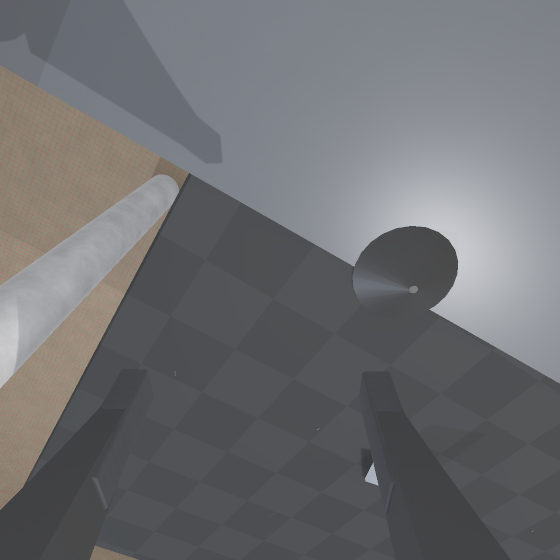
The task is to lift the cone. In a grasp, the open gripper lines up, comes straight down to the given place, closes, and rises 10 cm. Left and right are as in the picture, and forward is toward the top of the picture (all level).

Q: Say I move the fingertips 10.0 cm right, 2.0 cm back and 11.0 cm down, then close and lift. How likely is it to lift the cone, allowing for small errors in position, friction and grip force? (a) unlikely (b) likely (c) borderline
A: a

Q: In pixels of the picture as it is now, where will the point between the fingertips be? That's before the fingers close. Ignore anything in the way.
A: (427, 283)

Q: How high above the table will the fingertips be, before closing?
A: 1.2 cm
